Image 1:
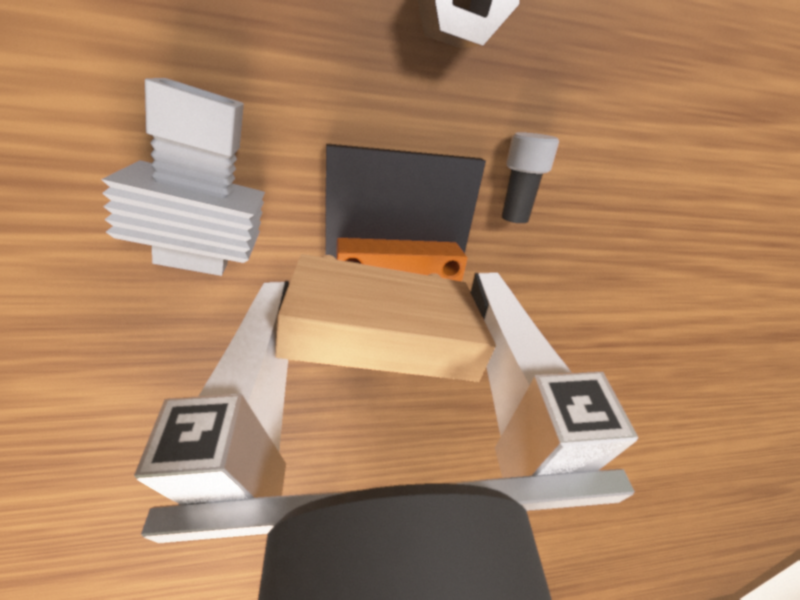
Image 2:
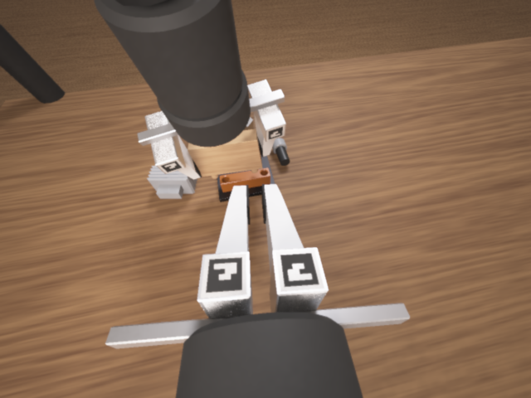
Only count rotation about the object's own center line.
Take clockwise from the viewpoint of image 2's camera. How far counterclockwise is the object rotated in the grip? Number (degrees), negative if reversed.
-13.5
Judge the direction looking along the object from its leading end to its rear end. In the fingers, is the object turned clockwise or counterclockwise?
Counterclockwise
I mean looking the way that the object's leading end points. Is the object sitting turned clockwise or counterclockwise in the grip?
Clockwise
